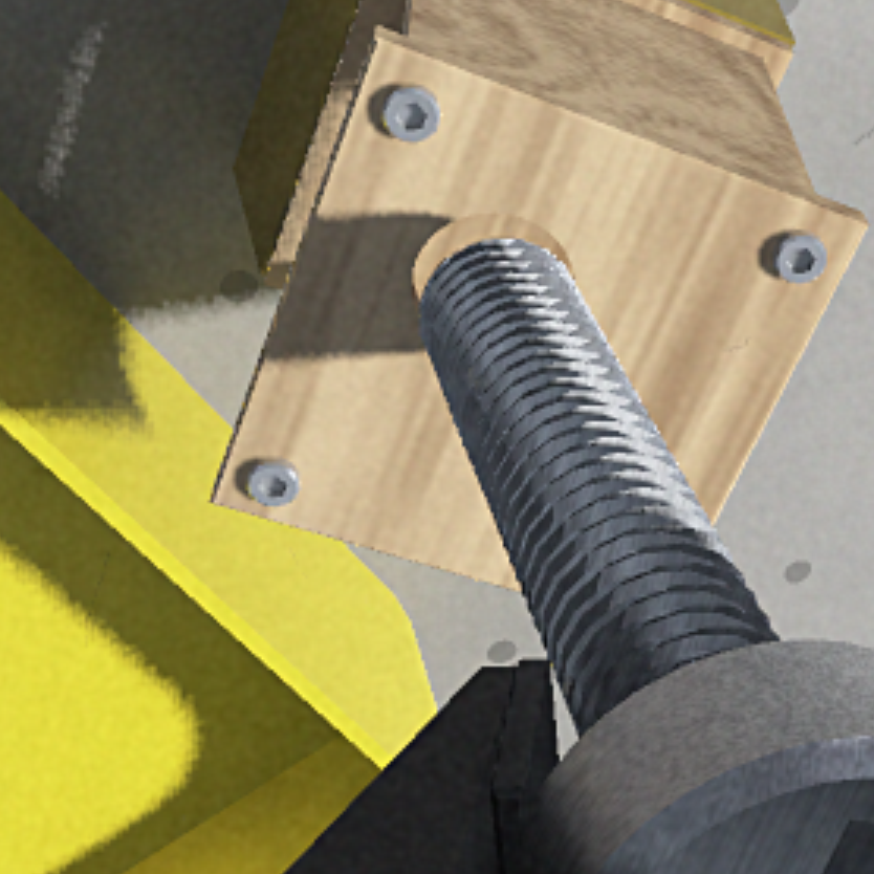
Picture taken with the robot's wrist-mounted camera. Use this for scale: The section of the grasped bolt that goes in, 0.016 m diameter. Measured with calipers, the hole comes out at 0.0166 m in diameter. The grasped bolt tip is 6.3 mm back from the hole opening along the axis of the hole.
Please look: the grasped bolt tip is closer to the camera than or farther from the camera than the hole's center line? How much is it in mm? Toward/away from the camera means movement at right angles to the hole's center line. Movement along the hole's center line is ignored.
Closer, 1.0 mm
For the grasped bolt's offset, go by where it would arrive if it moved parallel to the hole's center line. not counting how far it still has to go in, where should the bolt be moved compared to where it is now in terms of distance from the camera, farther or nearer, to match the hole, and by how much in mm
farther, 1.0 mm
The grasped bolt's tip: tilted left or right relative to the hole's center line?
Left
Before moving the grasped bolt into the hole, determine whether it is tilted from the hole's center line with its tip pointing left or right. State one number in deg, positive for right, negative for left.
-12
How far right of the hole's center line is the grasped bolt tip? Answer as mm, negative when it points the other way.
0.2
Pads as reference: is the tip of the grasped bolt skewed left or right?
Left
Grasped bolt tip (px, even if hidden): (496, 307)
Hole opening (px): (494, 288)
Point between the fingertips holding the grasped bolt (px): (776, 743)
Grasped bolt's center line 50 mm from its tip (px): (634, 595)
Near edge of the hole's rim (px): (493, 213)
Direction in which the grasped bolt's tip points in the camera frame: [-0.32, -0.51, 0.80]
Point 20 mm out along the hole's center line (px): (494, 384)
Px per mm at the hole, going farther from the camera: 8.9
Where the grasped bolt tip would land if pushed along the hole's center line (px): (496, 279)
